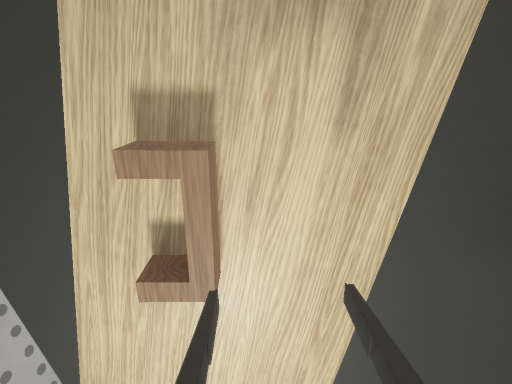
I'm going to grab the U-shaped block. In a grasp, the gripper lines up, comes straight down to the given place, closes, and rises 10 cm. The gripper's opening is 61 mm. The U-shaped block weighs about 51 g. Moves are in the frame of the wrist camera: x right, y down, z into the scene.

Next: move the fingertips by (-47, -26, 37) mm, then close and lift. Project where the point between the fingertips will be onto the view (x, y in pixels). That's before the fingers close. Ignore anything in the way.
(199, 231)

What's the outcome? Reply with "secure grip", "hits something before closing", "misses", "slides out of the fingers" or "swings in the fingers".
secure grip
